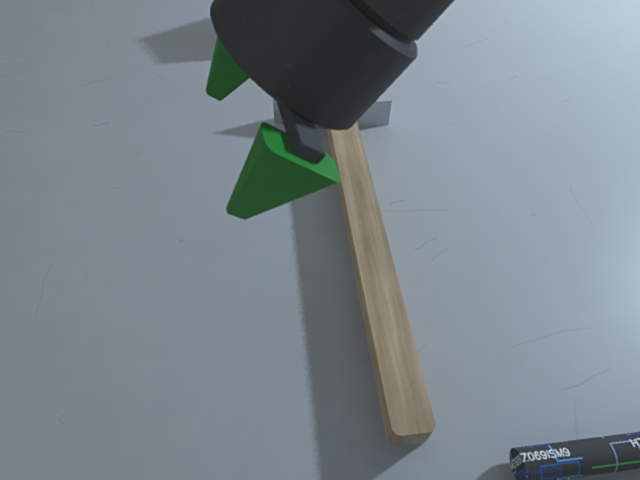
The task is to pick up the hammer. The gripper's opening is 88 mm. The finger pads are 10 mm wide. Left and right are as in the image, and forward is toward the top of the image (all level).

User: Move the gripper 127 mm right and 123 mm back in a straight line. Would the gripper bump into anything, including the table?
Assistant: No
